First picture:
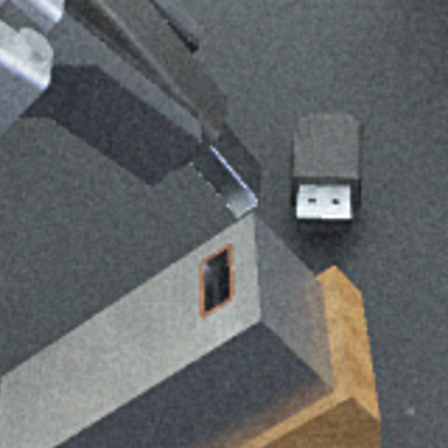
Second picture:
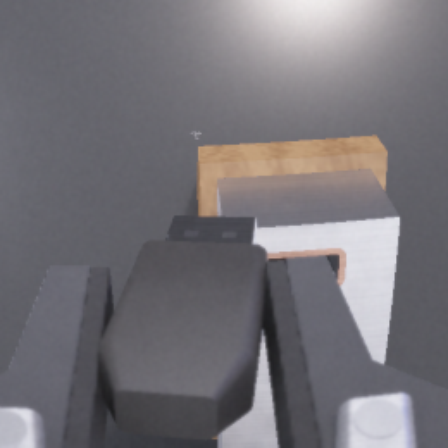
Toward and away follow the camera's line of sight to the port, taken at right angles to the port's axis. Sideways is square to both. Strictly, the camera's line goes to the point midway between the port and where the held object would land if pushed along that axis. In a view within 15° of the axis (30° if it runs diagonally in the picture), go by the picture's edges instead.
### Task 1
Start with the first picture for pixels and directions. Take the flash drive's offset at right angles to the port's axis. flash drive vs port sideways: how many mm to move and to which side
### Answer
13.8 mm, left
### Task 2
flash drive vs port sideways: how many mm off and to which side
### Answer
13.8 mm, right
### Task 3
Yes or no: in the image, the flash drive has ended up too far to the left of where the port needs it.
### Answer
No
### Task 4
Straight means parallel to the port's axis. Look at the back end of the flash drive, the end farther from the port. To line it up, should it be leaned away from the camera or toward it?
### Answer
Toward it
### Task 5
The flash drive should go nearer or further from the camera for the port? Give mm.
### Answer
Nearer, 7.8 mm.
